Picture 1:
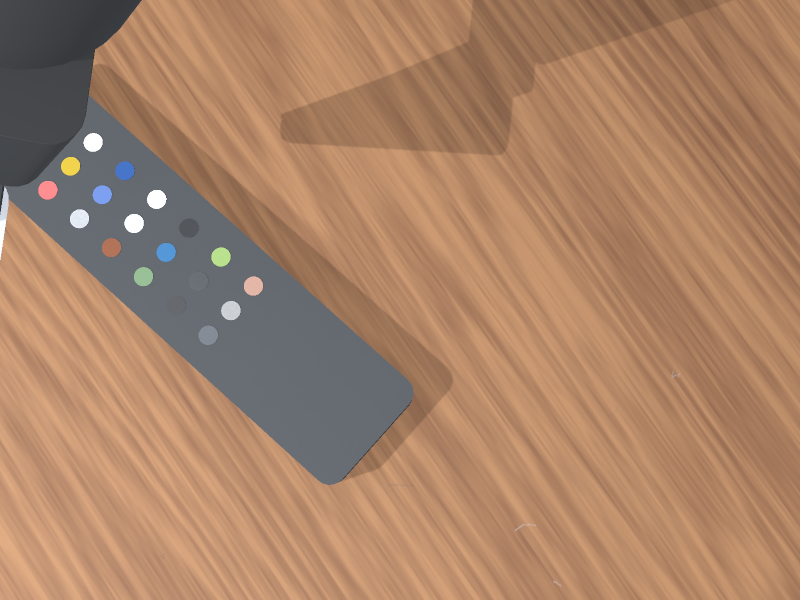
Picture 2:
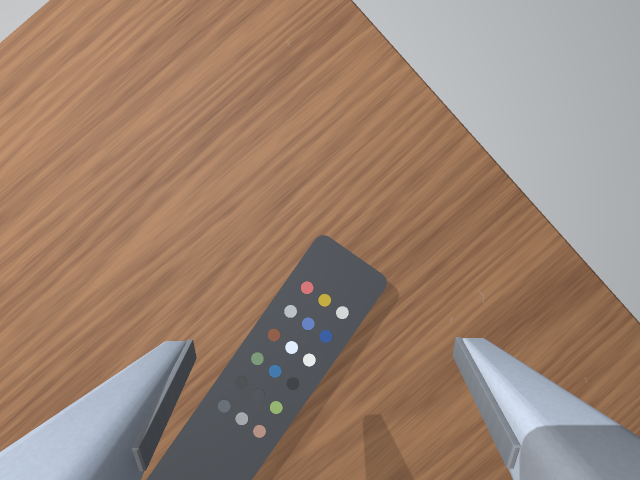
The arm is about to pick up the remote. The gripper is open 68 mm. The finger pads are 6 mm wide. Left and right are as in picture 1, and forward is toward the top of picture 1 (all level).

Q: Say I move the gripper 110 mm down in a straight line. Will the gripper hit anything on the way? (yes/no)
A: yes
